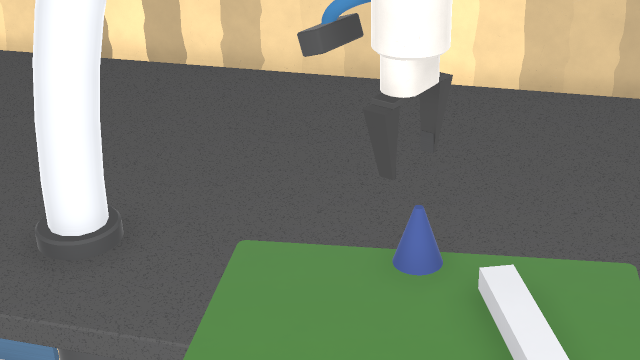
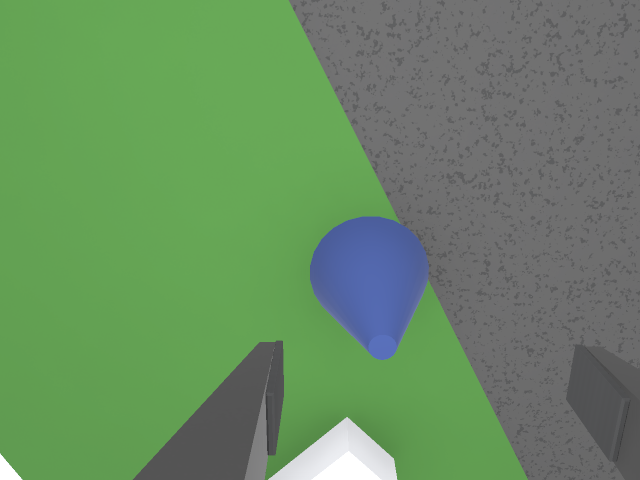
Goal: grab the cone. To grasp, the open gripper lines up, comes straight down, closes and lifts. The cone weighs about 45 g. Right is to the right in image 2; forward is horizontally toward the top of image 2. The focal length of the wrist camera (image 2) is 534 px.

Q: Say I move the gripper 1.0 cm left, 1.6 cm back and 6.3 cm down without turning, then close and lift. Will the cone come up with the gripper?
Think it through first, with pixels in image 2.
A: Open fingertips: [272, 312] and [460, 314]
Their height above the table: 3.9 cm
Way in: clear.
The fingers overlap it by 2.3 cm from their tips.
Width at the pads: 2.3 cm
Once gripped, the pads press on it about 20° from head-on.
Weight: about 45 g
Center of mass: [372, 291], 0.0 cm horizontally from the middle of where it's gripped
The pads can hold that.
Answer: Yes
